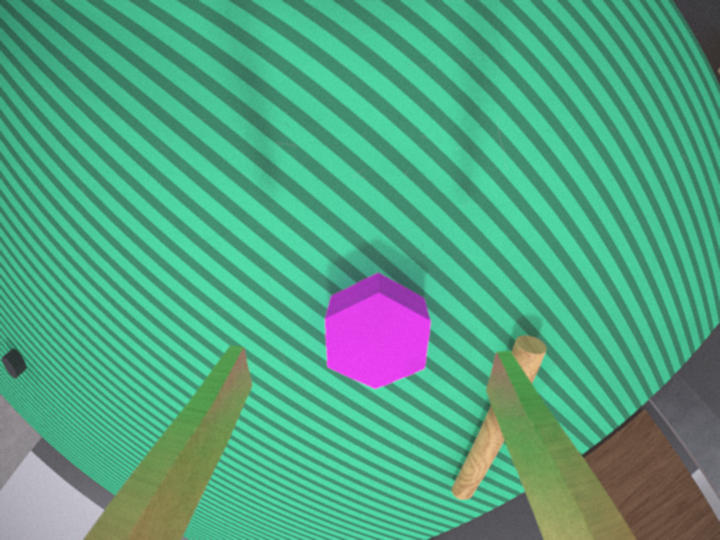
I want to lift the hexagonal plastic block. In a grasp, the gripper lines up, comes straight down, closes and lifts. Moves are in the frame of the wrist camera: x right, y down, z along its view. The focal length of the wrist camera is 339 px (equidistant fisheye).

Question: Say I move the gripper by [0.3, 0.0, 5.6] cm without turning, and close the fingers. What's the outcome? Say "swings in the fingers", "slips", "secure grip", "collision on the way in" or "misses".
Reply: secure grip
